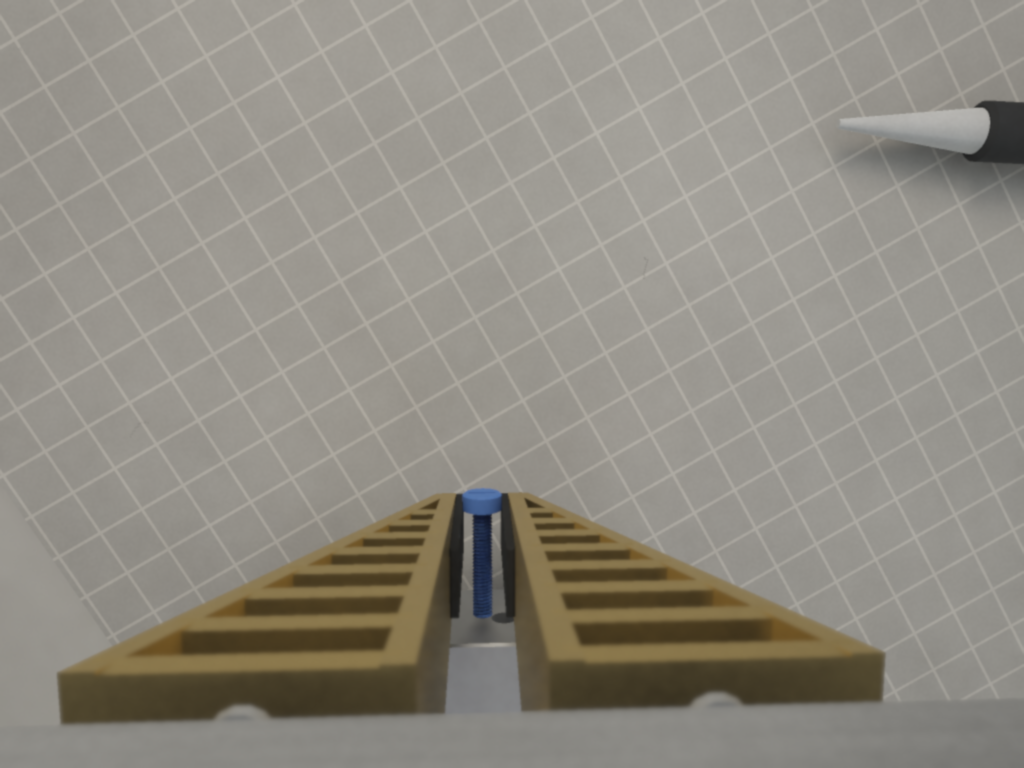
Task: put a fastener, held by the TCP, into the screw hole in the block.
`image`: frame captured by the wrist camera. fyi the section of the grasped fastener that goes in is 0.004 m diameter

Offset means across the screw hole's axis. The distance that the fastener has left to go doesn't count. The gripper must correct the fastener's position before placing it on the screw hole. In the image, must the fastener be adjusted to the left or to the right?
To the right
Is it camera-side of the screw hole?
Yes.
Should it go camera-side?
No.
